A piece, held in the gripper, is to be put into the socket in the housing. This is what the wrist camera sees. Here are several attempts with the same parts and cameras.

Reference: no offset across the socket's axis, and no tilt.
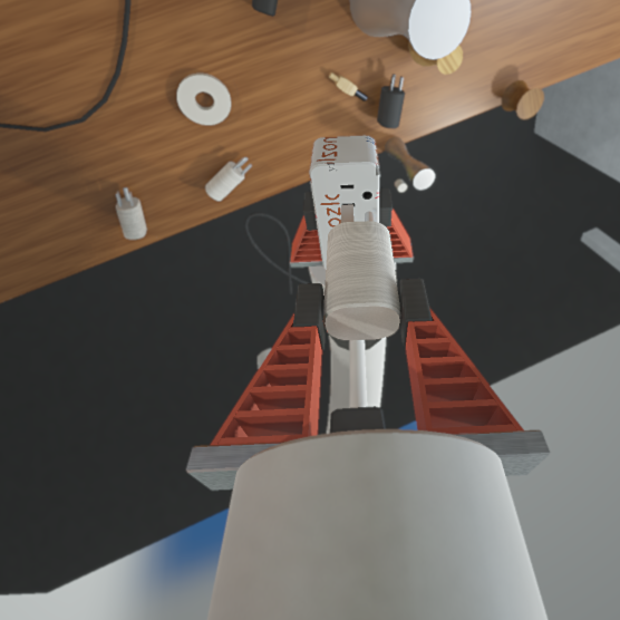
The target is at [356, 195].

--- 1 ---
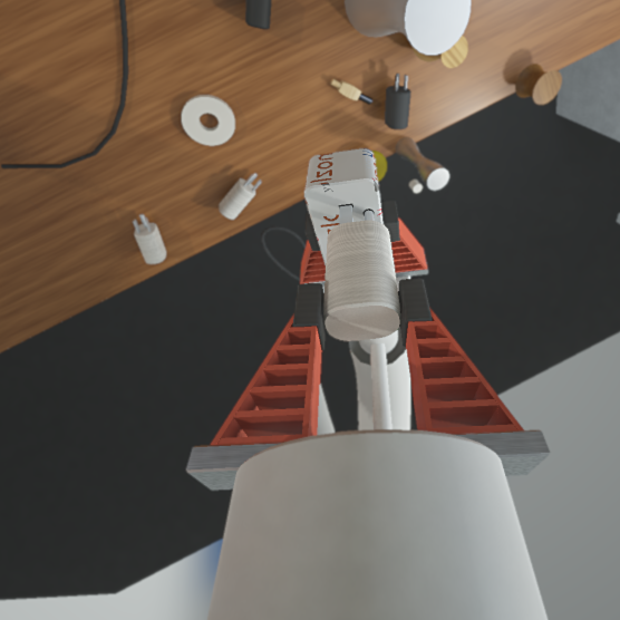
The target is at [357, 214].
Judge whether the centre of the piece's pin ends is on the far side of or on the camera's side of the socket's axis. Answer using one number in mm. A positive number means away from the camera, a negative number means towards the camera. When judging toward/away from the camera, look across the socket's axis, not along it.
0.0
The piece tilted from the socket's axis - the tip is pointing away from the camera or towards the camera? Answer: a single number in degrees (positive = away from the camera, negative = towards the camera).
0
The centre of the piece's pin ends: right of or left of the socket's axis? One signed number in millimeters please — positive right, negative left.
0.0
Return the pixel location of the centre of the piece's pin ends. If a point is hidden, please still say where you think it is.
[357, 214]
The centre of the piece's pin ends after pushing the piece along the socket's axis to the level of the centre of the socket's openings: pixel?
[357, 214]
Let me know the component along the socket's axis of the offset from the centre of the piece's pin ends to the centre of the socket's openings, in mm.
0.2 mm

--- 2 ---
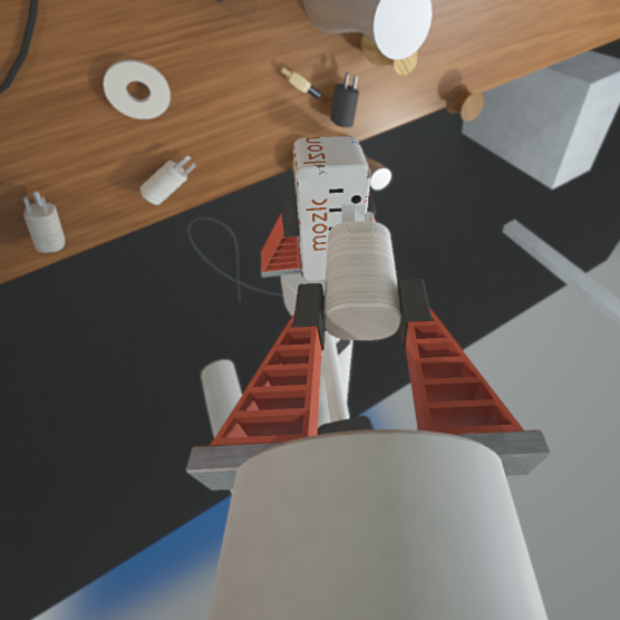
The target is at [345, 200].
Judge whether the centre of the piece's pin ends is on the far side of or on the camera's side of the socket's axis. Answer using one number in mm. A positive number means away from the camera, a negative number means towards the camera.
4.9
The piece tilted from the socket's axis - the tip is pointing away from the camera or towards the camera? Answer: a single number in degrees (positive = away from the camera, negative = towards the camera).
3
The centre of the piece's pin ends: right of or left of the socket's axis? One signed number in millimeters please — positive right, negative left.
4.1
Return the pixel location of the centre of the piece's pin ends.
[357, 214]
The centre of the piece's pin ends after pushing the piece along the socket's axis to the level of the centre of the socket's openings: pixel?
[354, 204]
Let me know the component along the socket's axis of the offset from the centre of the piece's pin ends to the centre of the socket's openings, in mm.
8.6 mm

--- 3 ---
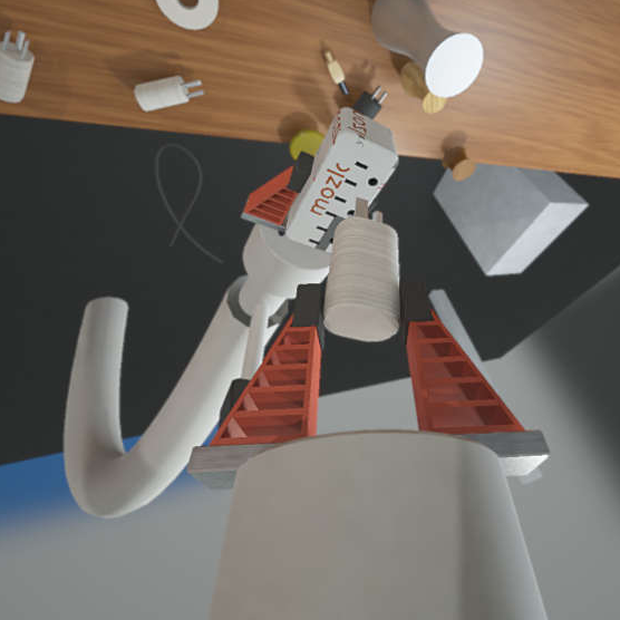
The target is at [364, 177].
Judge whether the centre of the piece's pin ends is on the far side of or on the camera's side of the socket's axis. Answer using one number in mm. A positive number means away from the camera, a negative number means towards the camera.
4.3
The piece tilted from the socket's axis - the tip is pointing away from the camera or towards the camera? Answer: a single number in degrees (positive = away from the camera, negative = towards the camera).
-2
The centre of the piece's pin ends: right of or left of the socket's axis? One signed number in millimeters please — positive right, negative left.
0.3
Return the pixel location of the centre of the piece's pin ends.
[367, 210]
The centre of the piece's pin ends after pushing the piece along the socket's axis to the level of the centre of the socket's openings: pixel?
[364, 184]
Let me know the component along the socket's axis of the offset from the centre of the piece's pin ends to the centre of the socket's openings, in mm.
24.9 mm

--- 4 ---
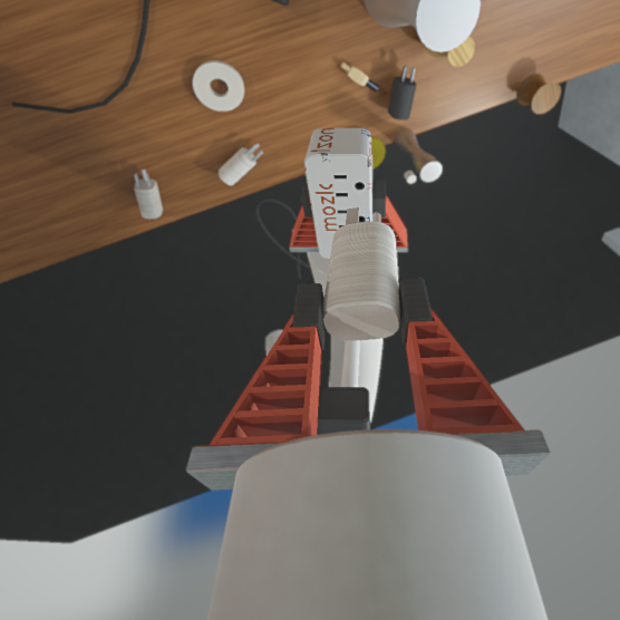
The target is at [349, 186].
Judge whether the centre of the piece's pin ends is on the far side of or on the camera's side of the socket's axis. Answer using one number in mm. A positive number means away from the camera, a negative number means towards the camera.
-0.6
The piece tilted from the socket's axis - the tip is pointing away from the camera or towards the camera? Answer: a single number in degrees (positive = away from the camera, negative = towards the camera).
3
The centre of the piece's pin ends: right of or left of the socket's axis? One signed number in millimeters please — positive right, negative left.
9.8
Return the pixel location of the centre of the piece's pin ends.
[365, 217]
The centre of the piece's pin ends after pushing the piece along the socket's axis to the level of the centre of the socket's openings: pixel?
[366, 186]
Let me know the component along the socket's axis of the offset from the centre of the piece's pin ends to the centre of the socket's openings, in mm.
27.5 mm
